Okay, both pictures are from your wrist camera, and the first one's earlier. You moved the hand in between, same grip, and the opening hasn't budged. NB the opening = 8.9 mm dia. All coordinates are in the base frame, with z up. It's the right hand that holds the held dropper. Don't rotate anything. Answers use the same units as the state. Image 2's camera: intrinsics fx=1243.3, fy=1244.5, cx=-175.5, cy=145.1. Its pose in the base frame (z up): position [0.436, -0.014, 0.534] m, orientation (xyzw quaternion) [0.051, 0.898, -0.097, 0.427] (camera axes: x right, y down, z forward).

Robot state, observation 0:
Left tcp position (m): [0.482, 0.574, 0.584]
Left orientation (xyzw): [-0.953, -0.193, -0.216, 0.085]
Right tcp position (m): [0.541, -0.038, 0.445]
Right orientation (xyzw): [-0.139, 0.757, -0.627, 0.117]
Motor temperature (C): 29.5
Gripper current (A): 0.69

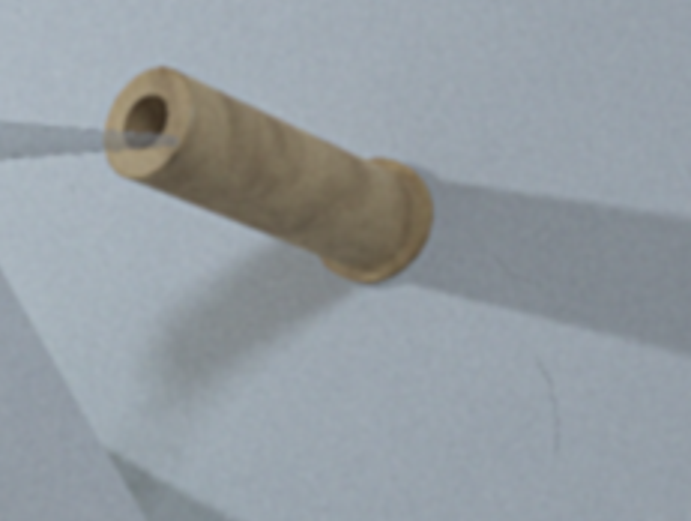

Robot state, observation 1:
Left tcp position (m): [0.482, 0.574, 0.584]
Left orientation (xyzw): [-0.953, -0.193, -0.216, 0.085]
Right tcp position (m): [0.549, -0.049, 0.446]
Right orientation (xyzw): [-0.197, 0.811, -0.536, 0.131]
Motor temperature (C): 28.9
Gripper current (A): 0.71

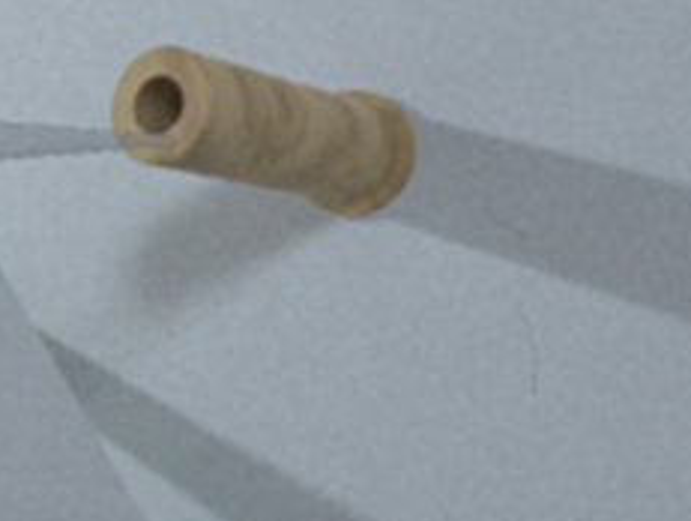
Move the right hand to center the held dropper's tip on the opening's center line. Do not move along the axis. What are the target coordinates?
[0.553, -0.055, 0.446]
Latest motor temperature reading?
28.9 C
